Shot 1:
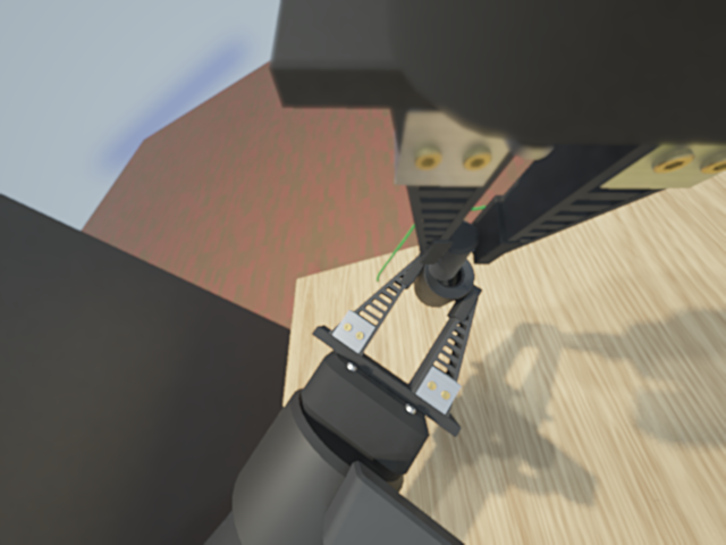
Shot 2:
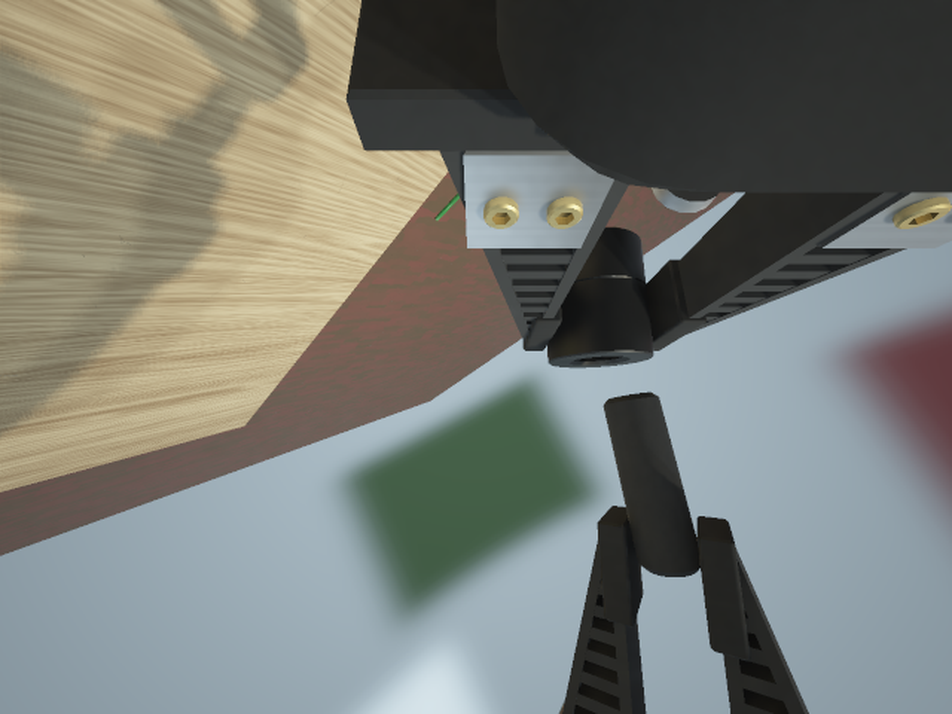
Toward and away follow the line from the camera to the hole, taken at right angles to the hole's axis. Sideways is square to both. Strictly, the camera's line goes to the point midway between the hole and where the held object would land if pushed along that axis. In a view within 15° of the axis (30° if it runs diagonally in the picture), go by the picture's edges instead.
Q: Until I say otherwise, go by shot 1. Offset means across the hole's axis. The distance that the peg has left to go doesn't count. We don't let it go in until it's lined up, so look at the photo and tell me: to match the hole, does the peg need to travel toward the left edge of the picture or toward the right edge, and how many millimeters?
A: Toward the right edge, 6.9 mm
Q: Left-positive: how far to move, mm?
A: -6.9 mm
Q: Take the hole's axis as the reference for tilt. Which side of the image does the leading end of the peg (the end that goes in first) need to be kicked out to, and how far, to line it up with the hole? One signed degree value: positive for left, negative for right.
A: 8°
